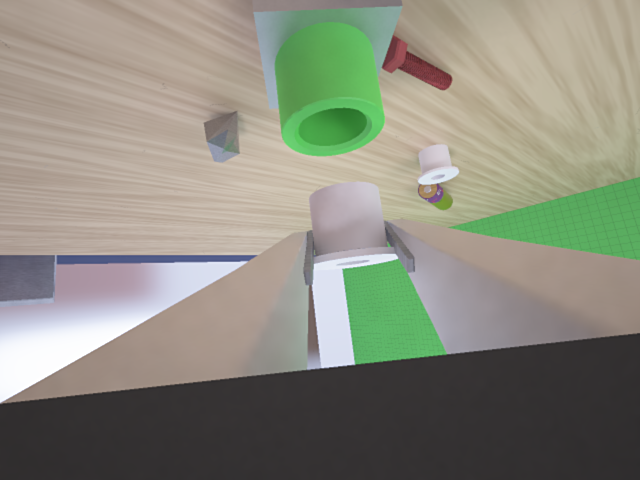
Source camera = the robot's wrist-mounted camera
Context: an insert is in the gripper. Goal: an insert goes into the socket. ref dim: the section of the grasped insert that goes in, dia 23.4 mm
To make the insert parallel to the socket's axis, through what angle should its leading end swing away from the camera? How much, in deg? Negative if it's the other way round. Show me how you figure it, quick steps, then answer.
If it were straight, the insert would be seen about 71° from end-on
It's seen about 71° from end-on
Its rear end leans 71 - 71 = 0°
So: 0
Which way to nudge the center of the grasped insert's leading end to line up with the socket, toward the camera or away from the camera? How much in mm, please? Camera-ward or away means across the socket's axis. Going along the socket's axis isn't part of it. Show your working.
Leading end at (343, 195), socket at (333, 132)
Gap along the axis ≈ 27.2 mm
Pushed straight in, it lands at (333, 122)
Its miss has a component of 9.5 px toward the camera
Scale that way ≈ 1.51 px/mm
Offset = 9.5 / 1.51 = 6.3 mm
So: 6.3 mm away
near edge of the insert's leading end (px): (341, 182)
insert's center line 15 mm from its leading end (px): (349, 239)
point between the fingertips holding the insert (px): (347, 230)
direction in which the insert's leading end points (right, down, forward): [-0.12, -0.97, 0.19]
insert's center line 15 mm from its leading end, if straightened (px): (349, 239)
